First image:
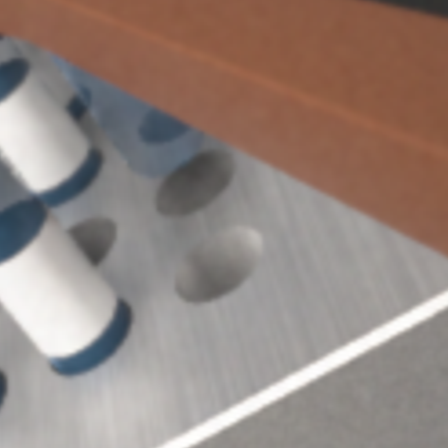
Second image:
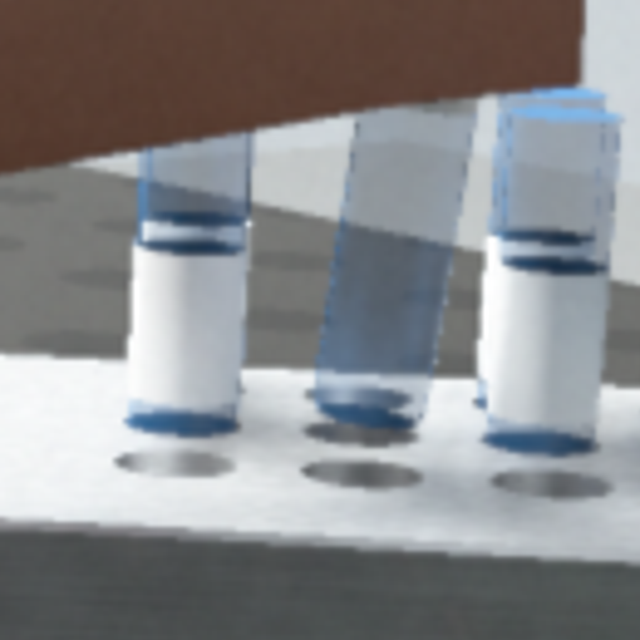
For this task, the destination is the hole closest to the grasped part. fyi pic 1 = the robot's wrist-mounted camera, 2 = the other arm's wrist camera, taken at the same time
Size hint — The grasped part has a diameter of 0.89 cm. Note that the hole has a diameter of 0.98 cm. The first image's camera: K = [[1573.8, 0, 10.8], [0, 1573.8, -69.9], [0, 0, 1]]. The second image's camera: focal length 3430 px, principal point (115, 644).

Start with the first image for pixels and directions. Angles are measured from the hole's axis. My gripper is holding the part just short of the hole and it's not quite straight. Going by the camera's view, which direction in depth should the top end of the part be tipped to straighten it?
Toward the camera

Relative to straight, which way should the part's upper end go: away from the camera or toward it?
Its upper end should go toward the camera.
